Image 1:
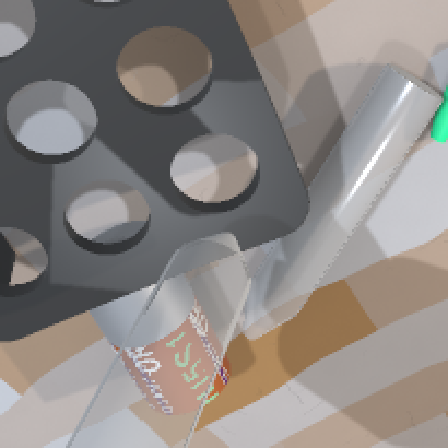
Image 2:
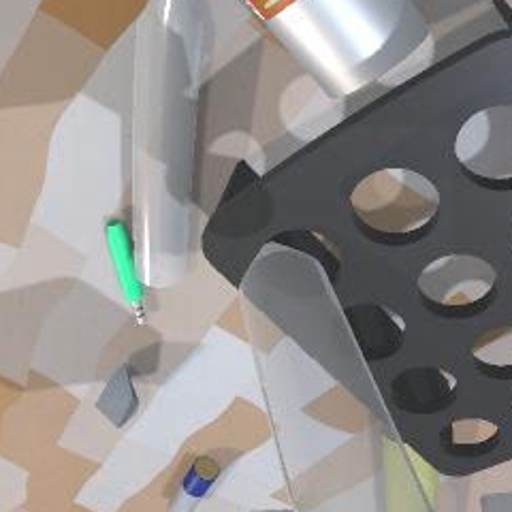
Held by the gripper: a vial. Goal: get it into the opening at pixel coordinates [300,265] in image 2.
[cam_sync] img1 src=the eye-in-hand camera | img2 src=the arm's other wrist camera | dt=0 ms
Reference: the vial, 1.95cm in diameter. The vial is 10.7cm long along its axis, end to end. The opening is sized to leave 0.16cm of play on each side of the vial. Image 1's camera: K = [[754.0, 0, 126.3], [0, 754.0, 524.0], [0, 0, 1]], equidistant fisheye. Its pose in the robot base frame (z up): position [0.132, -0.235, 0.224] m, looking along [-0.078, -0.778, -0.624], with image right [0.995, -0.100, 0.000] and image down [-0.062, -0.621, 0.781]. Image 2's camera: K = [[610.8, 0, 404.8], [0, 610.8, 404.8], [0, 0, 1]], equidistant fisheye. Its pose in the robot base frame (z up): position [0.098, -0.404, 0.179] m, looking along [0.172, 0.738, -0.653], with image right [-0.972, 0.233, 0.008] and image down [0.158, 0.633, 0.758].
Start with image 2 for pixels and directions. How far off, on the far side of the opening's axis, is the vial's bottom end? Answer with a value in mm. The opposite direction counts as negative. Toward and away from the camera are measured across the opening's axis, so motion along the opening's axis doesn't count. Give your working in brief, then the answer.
Image 2: leading end at (271, 251), opening at (300, 265)
Image 1: leading end at (226, 240), opening at (215, 174)
Let g be the gap along the axis, d the offset away from image 2's camera, and s the offset to the right in image 2
s ≈ -8.1 mm
In image 2 it looks -2.0 mm out along the axis: 0.6 g + 0.8 d + 0.03 s = -2.0
In image 1 it looks 16.9 mm out along the axis: 0.43 g - 0.68 d - 0.59 s = 16.9
Solving: g = 11.3 mm, d = -10.7 mm
Answer: -10.7
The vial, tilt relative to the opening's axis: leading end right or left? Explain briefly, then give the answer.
Leading end at (271, 251)
50 mm back along its center line: (316, 387)
If it were straight, that would be at (230, 411)
The difference has a component of 79.3 px right
At about 5.57 px/mm, that's 79.3 / 5.57 = 14.2 mm
Its tail end leans asin(14.2 / 50) = 16° that way, so its leading end points left
Answer: Left
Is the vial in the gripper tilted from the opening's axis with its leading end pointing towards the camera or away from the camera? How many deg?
Away, 10°
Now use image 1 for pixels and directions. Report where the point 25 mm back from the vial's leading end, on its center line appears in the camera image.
(201, 293)
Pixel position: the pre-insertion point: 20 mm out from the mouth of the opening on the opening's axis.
(223, 210)
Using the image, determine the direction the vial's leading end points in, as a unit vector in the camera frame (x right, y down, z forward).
[0.33, -0.75, 0.57]
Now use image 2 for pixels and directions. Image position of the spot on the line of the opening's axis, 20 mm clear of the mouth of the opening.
(290, 314)
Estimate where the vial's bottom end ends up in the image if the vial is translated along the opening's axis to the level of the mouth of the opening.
(278, 225)
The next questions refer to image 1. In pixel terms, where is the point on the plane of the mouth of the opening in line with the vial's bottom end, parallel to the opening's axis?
(222, 219)
